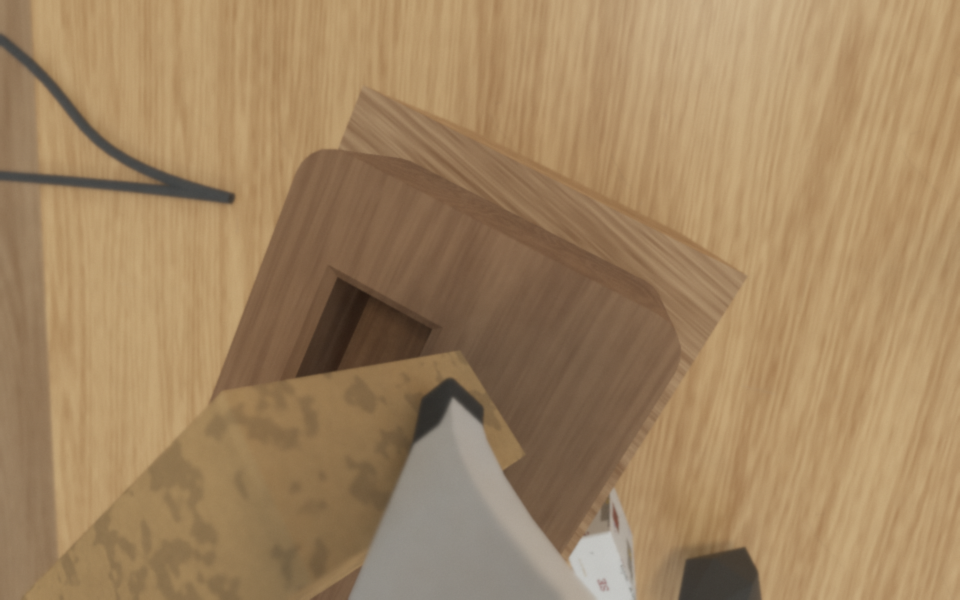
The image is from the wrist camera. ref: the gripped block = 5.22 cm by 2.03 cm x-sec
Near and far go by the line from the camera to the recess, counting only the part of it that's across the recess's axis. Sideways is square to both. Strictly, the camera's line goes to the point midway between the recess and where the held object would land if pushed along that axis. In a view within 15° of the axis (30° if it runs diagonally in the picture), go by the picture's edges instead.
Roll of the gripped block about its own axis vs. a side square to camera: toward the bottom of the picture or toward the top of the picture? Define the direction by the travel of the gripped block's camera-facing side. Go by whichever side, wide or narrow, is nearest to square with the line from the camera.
up
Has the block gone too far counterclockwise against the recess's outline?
No
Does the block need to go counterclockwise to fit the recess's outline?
Yes
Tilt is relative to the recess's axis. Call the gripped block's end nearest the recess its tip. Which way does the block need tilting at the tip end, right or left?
Left
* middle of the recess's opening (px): (329, 419)
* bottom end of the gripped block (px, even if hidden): (393, 475)
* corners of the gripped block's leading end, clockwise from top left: (292, 493), (461, 355), (522, 452), (334, 579)
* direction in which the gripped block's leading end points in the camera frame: [0.50, 0.00, 0.87]
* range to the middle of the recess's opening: 12.2 cm
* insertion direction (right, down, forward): [0.24, -0.18, 0.95]
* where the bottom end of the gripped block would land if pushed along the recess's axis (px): (405, 459)
